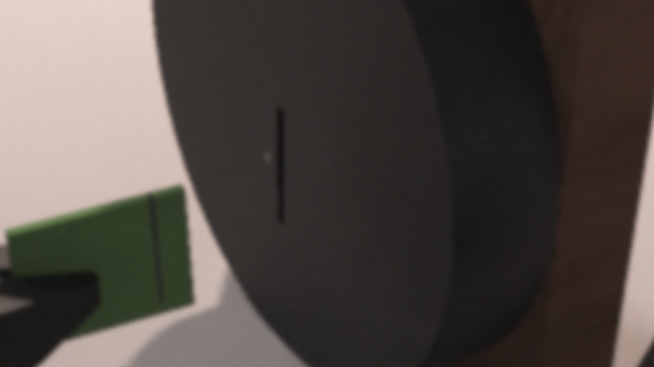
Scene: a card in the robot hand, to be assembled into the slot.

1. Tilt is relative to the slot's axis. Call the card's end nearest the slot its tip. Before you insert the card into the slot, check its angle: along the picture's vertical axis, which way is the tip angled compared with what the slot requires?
Down

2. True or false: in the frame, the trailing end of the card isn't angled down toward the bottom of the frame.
True

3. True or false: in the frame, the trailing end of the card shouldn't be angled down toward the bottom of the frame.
False

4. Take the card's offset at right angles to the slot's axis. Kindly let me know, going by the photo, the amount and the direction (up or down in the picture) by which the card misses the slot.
Down, 8 mm

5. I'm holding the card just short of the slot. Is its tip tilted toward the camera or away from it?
Toward the camera.

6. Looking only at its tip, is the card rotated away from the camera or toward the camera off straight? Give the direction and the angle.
Toward the camera, 5°

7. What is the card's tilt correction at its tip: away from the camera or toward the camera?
The tip needs 5° away from the camera.
